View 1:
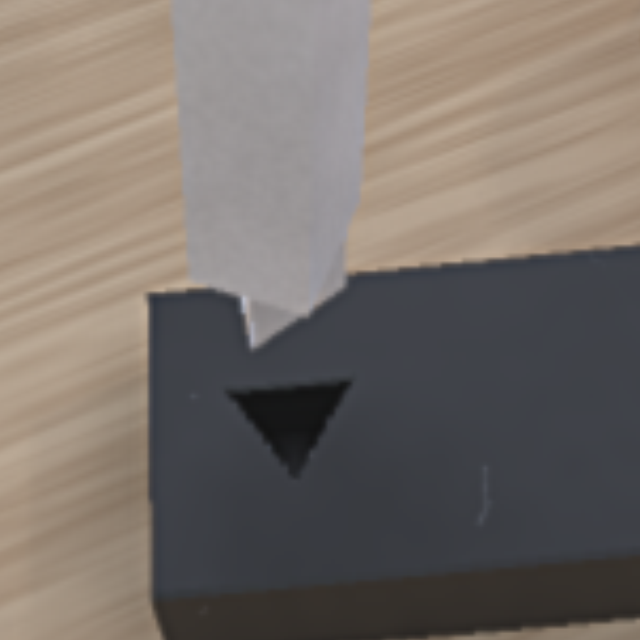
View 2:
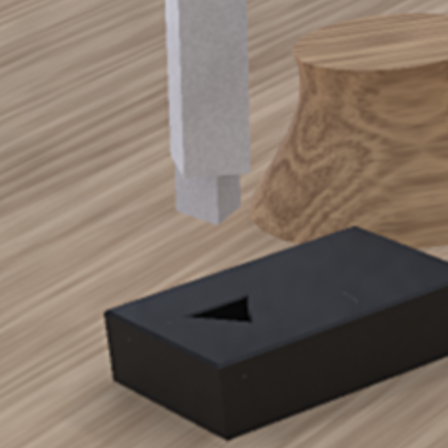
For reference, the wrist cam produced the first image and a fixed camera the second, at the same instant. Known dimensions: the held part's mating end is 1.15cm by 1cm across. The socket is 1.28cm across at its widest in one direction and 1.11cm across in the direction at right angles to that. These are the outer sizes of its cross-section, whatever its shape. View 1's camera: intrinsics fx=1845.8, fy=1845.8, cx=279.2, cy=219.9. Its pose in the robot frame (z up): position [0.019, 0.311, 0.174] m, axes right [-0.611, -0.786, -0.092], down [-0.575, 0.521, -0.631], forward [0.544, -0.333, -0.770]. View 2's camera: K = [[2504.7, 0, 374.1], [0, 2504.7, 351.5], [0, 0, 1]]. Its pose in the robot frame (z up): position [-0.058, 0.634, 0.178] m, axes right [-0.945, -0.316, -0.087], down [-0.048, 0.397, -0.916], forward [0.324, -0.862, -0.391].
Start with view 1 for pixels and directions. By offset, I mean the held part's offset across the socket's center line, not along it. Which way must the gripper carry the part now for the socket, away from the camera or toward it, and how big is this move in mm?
Toward the camera, 1.8 mm.
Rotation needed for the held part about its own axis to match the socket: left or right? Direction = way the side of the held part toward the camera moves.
right
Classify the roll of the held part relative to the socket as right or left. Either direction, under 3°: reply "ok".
left
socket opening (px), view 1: (291, 414)
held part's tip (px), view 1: (276, 298)
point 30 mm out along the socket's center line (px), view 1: (262, 232)
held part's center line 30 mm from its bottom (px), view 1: (275, 85)
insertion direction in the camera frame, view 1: [0.09, 0.63, 0.77]
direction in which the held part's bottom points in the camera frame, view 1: [0.00, 0.63, 0.78]
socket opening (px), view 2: (227, 310)
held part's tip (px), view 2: (211, 214)
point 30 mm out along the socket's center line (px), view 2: (208, 150)
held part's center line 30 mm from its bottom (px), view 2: (206, 46)
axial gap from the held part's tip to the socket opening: 1.77 cm
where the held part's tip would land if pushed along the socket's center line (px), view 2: (223, 308)
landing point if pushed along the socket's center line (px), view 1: (292, 400)
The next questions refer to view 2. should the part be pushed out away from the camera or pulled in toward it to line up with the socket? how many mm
pulled in toward the camera, 1.6 mm
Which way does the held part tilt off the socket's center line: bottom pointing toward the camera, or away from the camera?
toward
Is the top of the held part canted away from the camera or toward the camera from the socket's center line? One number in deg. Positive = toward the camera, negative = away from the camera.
-2.0
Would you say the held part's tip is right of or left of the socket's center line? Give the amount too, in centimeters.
left, 0.07 cm
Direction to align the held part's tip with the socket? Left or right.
right
